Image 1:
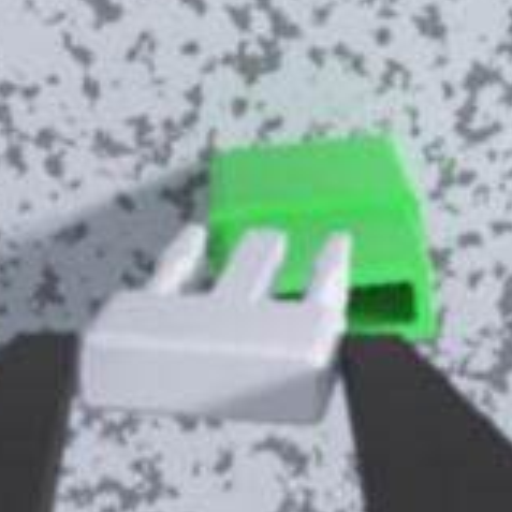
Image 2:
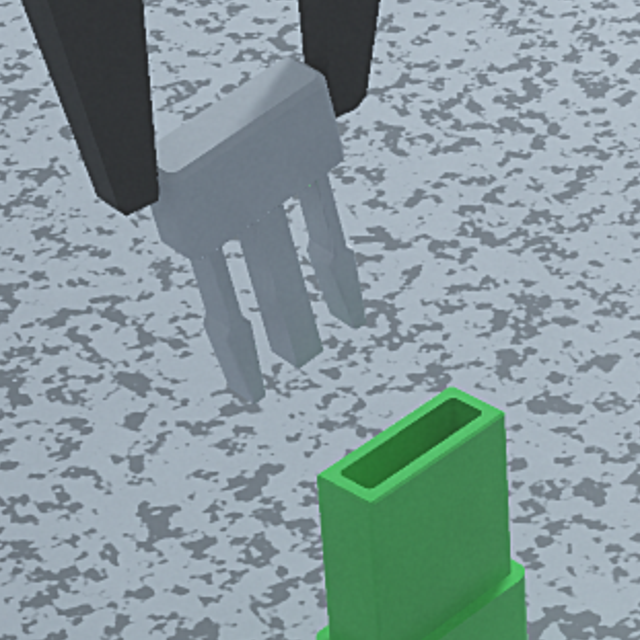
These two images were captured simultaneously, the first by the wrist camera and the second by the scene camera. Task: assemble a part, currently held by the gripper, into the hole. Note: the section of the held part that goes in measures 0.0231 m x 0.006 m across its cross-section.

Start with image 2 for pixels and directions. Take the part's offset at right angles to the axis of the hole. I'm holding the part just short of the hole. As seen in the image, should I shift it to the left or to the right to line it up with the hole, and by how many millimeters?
To the right, 15 mm
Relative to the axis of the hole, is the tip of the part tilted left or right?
Right
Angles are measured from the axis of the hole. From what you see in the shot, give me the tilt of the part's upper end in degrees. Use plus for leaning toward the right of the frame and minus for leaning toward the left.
-7.9°
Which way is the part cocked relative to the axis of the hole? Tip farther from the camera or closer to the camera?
Farther
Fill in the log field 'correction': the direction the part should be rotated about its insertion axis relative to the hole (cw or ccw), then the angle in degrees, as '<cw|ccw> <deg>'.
ccw 6.0
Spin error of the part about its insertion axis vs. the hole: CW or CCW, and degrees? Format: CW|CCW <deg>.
CW 6.0
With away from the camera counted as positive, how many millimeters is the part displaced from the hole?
4 mm
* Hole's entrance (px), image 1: (330, 310)
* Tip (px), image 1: (266, 251)
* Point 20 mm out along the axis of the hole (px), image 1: (340, 361)
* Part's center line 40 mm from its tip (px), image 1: (205, 367)
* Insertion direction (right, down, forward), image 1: [0.00, -0.29, 0.96]
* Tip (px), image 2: (298, 353)
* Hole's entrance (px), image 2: (412, 442)
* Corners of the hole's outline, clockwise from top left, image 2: (336, 473), (452, 396), (485, 412), (370, 490)
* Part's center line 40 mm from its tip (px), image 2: (237, 139)
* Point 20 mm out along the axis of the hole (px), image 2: (405, 328)
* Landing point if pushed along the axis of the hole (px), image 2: (304, 432)
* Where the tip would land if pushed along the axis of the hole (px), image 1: (263, 221)
